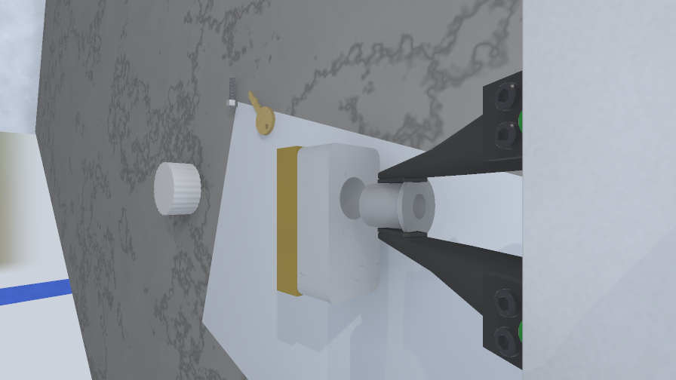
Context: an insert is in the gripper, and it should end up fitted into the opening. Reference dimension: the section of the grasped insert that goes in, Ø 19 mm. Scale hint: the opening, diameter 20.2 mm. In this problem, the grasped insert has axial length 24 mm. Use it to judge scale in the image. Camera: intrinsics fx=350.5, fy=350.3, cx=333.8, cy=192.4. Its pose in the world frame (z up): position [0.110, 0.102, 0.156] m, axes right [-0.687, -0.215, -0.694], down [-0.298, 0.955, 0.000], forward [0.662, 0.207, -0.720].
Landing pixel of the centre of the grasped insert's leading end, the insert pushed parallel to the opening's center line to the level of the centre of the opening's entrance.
(352, 204)

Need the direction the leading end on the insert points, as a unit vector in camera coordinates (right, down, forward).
[-0.72, 0.00, 0.69]

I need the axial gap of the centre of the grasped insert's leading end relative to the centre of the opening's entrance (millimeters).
12.1 mm

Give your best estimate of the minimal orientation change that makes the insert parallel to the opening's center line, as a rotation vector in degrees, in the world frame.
[0, 0, 0]

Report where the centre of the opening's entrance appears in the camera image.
(354, 198)

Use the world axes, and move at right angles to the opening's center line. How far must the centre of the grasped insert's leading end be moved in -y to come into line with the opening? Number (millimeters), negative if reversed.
2.7

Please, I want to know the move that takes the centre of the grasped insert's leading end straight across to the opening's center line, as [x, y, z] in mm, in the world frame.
[0.9, -2.7, -1.6]

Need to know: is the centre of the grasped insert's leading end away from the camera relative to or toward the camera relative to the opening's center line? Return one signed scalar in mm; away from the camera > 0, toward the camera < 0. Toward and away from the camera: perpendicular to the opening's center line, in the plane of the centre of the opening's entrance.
-1.5

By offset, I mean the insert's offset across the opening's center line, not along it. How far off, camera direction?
1.5 mm too close to the camera.

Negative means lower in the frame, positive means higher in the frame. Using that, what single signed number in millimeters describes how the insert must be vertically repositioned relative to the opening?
+2.9 mm

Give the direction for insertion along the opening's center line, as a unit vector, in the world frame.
[0.95, 0.30, 0.00]

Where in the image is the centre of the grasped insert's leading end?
(372, 205)

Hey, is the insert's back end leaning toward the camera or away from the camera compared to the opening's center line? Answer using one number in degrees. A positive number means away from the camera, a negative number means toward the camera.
0

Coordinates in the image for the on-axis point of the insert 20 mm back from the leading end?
(411, 206)

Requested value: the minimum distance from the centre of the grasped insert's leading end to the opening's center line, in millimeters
3.3 mm
